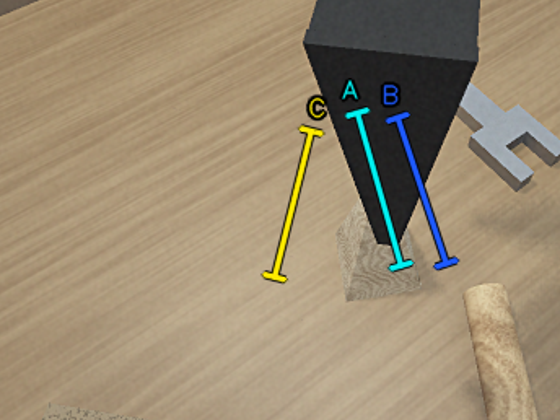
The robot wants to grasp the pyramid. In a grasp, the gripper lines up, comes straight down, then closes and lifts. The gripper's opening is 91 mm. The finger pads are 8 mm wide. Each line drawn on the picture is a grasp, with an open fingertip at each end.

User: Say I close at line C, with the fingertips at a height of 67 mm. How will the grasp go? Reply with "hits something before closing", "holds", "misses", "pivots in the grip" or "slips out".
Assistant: misses
